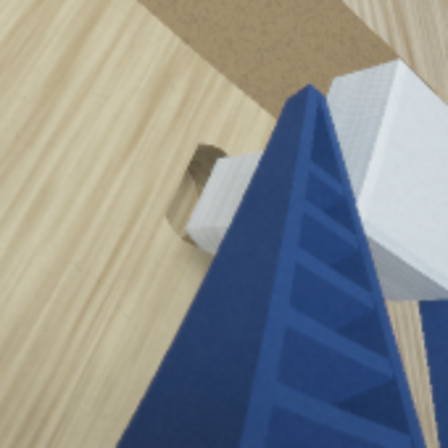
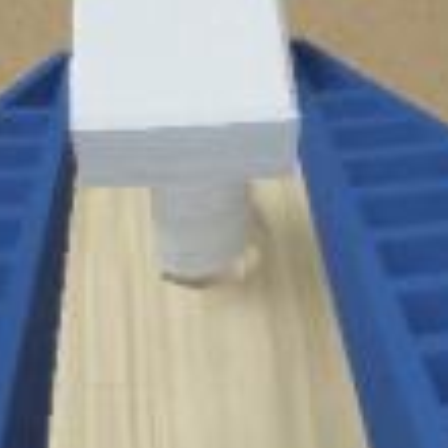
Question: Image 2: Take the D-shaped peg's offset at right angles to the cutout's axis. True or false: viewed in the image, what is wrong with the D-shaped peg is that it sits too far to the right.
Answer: False
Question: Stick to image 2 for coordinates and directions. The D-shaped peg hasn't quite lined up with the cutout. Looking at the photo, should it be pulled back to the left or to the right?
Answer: It should be pulled back to the right.
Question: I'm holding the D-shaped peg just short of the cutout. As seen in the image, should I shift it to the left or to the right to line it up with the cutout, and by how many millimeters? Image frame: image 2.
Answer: To the right, 1.3 mm
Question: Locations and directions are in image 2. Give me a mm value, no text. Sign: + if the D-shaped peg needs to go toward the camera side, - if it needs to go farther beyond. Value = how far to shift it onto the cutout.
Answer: -3.8
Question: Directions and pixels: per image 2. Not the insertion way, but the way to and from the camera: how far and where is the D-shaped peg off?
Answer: 3.8 mm too close to the camera
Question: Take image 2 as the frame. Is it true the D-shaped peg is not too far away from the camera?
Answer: Yes
